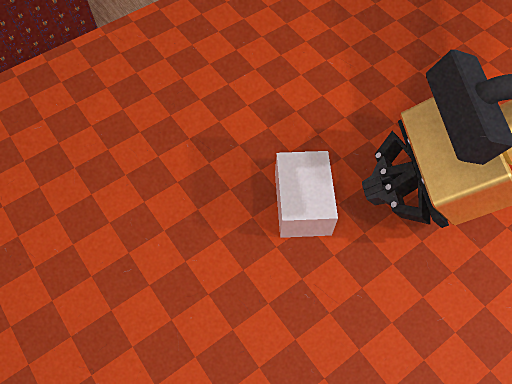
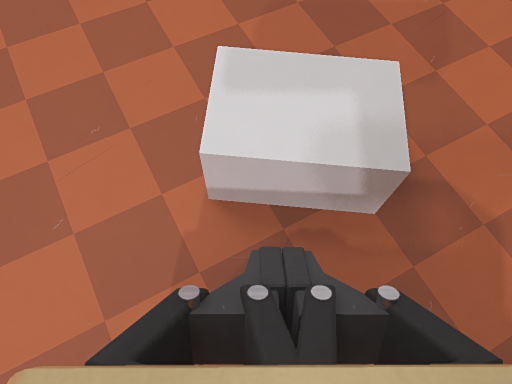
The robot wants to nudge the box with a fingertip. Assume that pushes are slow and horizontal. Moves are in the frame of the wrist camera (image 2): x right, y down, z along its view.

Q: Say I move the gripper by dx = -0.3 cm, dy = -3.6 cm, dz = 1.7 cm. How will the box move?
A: It slides, and turns clockwise by about 10° (seen from above).
